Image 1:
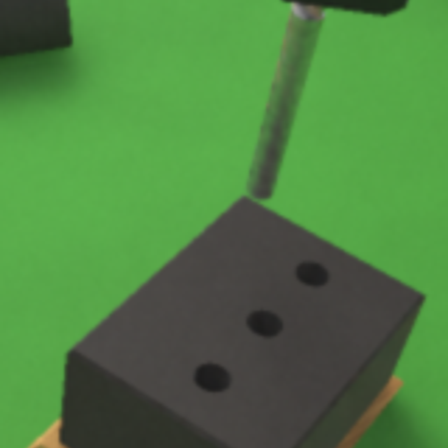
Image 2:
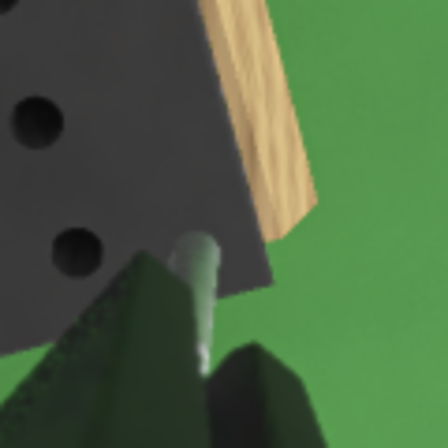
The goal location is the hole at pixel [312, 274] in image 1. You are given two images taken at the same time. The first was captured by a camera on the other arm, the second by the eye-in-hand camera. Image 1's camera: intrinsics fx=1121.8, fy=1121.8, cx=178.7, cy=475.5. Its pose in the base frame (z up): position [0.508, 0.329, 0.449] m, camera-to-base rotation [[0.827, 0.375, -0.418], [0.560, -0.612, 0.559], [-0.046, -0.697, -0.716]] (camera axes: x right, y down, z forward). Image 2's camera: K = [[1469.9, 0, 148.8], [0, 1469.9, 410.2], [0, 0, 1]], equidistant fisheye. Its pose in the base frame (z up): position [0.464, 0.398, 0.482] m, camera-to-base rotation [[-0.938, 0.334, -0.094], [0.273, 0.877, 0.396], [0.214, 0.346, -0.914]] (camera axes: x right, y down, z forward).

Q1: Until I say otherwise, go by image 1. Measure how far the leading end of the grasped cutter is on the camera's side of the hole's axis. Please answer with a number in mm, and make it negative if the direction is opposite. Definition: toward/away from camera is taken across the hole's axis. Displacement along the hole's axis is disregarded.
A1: -3.8

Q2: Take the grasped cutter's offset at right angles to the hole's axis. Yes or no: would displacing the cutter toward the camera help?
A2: Yes

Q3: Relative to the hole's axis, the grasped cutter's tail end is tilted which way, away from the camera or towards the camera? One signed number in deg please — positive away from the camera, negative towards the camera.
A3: -5

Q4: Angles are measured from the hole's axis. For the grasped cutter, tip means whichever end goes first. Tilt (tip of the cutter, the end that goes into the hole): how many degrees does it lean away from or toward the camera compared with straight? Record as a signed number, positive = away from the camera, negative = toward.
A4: 5°
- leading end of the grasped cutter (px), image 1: x=259, y=191
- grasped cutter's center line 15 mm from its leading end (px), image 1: x=285, y=93
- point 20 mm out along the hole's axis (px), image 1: x=353, y=142
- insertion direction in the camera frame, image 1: [-0.14, 0.60, 0.79]
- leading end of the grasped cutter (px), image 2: x=195, y=251
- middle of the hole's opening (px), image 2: x=77, y=252
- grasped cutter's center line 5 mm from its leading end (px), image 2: x=193, y=268
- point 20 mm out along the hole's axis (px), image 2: x=64, y=340
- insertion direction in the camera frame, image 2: [0.00, -0.41, 0.91]
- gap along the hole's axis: 7.1 mm
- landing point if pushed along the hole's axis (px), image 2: x=193, y=225
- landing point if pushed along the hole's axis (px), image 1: x=248, y=236
